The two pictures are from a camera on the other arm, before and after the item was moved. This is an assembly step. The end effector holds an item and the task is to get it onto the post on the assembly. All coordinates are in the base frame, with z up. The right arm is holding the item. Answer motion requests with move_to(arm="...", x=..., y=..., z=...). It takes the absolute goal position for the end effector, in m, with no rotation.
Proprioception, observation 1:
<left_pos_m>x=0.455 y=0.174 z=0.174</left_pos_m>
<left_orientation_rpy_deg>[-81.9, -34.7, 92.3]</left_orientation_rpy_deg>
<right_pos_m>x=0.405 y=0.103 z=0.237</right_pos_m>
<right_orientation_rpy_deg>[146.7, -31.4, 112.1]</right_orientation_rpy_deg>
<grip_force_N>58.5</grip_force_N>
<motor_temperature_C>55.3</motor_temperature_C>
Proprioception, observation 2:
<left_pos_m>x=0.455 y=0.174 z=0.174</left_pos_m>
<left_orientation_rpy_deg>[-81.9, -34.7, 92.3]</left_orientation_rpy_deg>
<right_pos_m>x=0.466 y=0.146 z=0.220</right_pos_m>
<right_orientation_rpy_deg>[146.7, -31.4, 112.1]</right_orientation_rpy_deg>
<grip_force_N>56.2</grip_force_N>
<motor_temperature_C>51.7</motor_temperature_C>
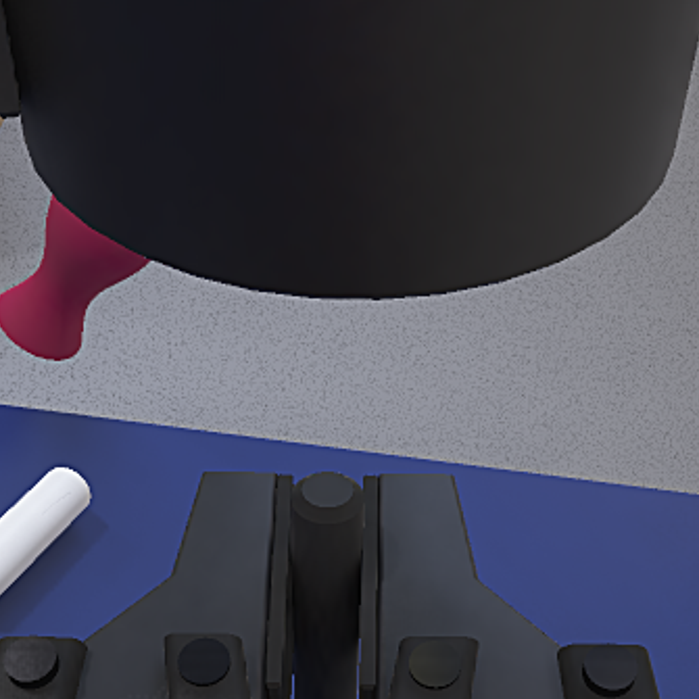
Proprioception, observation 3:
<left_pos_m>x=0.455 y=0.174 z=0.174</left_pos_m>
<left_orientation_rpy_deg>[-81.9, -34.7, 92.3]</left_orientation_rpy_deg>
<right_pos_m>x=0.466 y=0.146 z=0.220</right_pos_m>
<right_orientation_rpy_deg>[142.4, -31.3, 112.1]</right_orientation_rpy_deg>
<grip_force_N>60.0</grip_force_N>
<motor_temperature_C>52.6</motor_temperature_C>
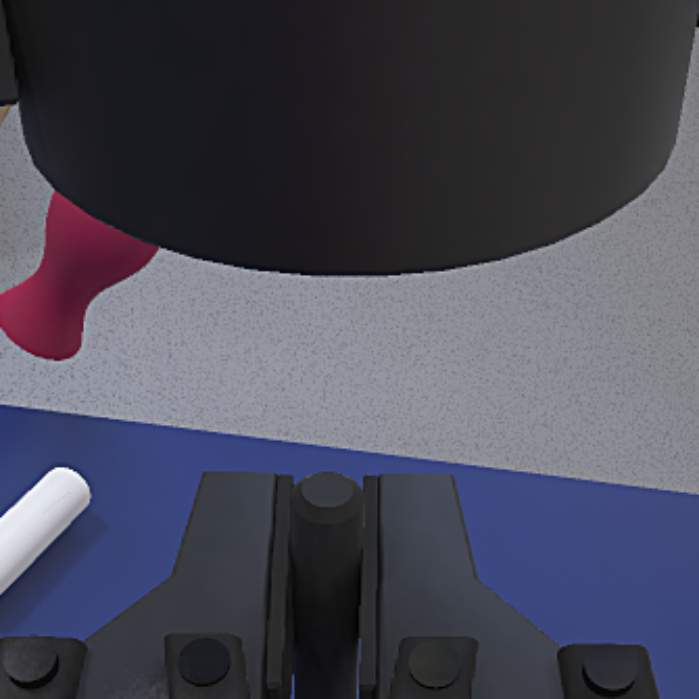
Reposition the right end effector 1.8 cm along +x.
move_to(arm="right", x=0.484, y=0.146, z=0.220)
